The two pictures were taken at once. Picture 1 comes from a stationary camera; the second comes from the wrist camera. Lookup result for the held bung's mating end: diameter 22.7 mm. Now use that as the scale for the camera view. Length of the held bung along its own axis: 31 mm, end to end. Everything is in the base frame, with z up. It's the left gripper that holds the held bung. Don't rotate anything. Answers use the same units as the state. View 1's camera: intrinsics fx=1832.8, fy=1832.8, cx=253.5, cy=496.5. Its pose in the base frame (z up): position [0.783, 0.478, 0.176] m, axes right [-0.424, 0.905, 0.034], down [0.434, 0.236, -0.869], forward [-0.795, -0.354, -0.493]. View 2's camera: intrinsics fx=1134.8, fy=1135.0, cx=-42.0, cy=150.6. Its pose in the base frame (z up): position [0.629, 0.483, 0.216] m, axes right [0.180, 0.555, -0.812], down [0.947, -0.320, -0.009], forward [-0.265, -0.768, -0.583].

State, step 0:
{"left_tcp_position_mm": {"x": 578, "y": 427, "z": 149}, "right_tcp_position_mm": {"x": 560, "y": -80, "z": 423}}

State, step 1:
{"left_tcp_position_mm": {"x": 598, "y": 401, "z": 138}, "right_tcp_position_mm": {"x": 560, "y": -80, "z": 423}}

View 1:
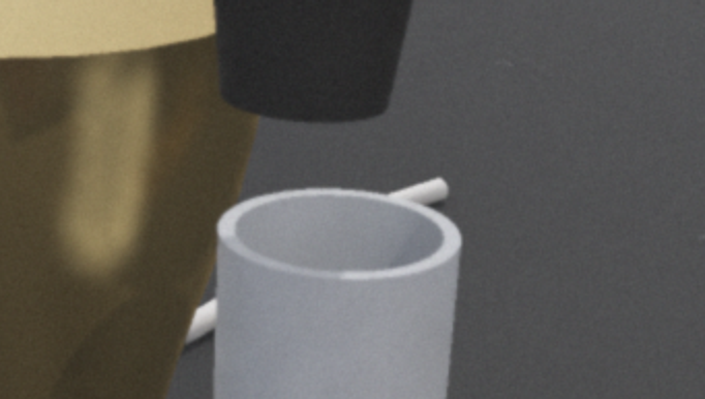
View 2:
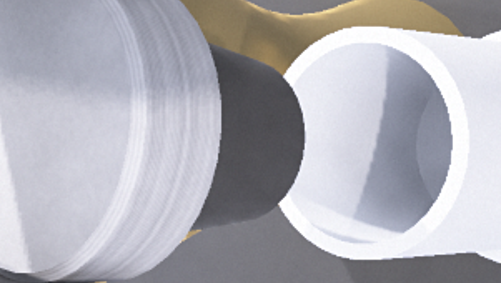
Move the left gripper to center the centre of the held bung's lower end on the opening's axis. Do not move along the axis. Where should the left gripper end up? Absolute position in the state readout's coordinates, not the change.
{"x": 600, "y": 407, "z": 138}
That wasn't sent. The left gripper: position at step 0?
{"x": 578, "y": 427, "z": 149}
